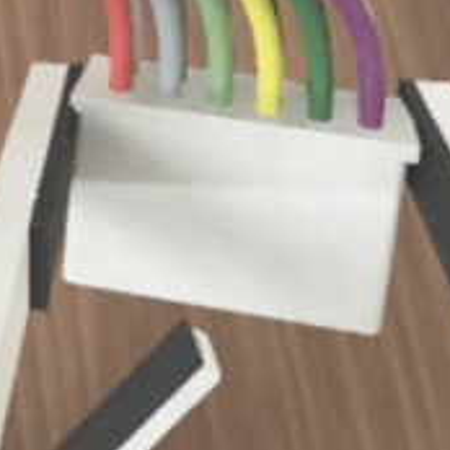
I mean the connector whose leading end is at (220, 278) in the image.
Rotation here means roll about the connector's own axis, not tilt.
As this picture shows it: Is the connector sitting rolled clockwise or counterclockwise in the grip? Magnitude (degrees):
6° clockwise
